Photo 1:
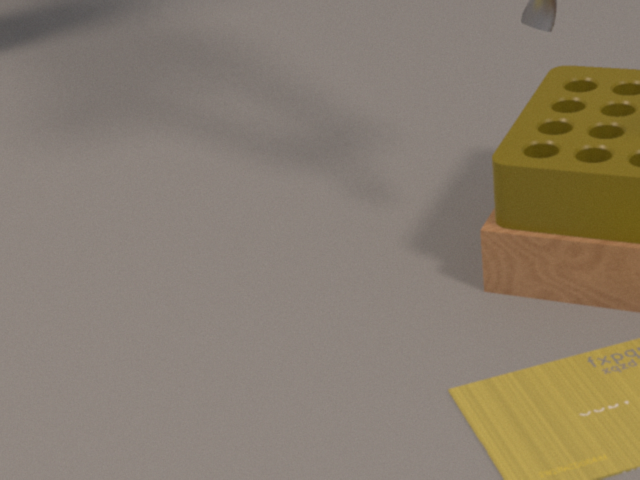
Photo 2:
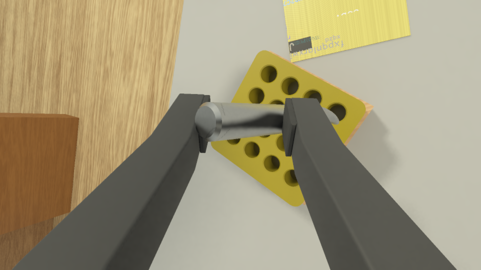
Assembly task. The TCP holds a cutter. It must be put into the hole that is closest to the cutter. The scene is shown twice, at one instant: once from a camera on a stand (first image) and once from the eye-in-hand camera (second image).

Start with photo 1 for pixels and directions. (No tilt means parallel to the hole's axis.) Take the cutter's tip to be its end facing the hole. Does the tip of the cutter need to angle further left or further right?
Further right
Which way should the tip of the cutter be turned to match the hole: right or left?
Right
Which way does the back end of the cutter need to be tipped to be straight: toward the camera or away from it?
The back end needs to be tipped toward the camera.
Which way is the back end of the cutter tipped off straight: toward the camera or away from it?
The back end is tipped away from the camera.
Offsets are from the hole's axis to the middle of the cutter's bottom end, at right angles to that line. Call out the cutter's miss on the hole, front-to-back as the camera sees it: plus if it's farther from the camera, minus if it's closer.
+3 mm
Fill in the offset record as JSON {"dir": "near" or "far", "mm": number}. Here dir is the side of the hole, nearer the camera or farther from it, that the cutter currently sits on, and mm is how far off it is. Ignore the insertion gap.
{"dir": "far", "mm": 3}
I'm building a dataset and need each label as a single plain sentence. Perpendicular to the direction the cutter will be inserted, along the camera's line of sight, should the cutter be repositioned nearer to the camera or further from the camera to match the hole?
It should be repositioned nearer to the camera.
